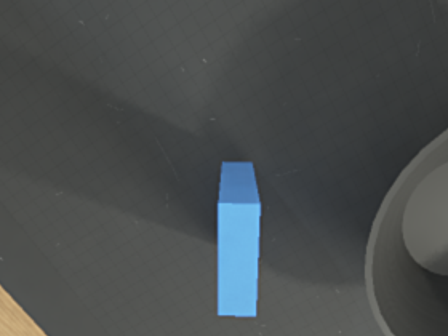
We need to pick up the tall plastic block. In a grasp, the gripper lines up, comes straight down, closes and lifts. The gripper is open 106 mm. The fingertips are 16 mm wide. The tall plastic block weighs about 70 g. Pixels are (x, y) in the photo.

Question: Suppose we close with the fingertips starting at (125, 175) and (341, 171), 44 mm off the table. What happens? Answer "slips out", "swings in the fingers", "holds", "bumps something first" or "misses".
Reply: holds
